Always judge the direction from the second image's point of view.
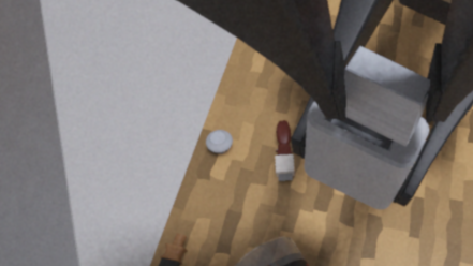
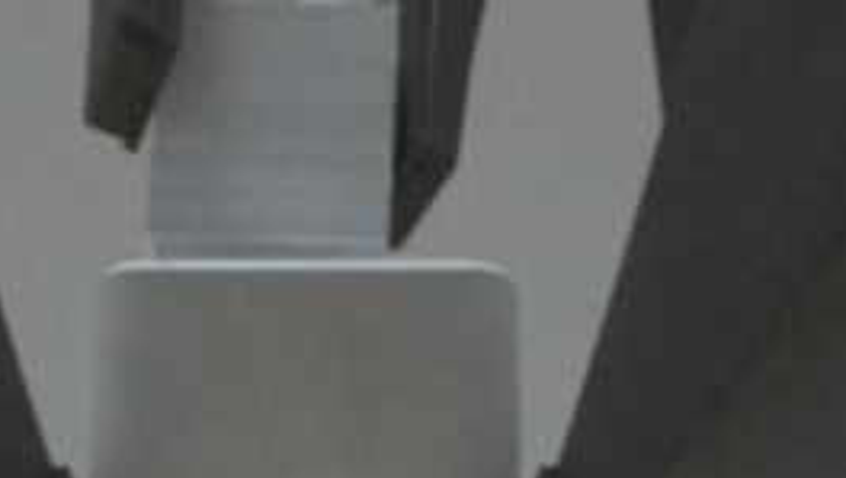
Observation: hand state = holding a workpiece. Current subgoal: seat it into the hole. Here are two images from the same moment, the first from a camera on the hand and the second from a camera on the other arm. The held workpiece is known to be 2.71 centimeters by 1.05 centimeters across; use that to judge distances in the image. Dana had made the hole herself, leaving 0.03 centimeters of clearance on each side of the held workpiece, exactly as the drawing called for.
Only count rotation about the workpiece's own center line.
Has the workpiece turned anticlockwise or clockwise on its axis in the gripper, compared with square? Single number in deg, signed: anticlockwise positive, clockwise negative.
+25
